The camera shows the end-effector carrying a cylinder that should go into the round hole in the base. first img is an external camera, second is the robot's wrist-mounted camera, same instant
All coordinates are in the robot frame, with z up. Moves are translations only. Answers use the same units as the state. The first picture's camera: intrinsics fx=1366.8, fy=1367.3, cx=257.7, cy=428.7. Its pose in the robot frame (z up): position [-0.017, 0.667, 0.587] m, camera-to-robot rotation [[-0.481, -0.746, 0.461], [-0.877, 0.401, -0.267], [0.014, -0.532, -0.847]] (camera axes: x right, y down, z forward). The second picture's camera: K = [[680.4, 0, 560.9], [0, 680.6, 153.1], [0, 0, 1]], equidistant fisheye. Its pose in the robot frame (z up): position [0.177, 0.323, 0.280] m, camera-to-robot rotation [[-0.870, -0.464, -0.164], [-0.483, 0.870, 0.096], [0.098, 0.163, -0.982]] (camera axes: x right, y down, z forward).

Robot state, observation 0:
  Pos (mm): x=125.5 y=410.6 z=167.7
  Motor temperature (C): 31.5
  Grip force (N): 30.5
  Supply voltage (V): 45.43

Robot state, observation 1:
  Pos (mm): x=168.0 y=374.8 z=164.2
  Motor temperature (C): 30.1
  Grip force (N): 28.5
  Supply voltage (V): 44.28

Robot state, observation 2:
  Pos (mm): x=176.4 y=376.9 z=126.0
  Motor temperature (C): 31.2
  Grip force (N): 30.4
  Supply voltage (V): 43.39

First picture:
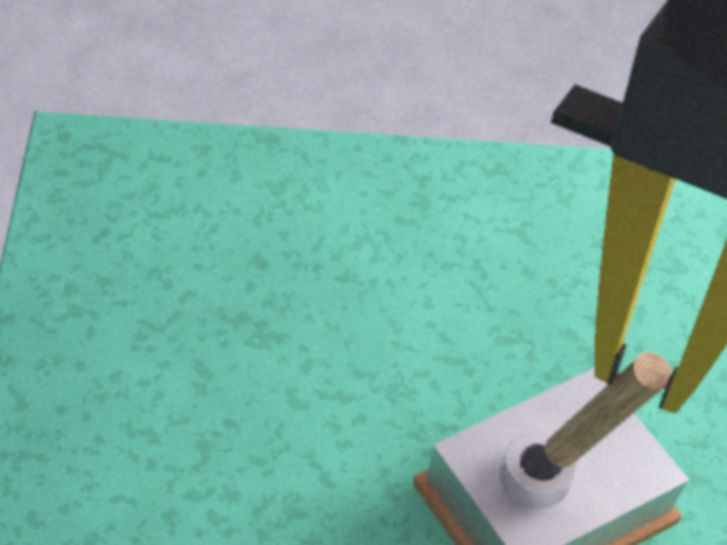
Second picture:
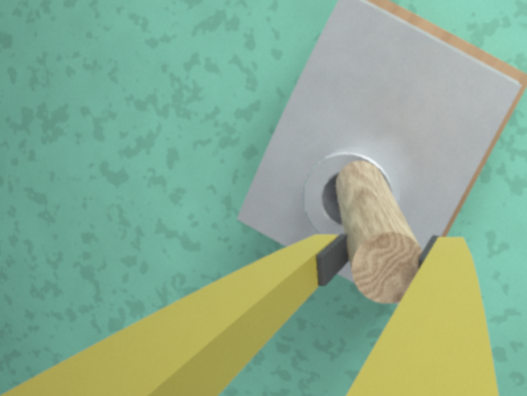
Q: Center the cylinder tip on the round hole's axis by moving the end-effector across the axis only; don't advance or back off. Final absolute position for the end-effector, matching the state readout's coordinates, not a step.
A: x=178.4 y=385.5 z=126.0
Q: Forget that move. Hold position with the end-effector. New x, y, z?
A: x=176.4 y=376.9 z=126.0
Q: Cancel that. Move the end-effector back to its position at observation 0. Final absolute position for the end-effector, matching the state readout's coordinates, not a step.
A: x=125.5 y=410.6 z=167.7
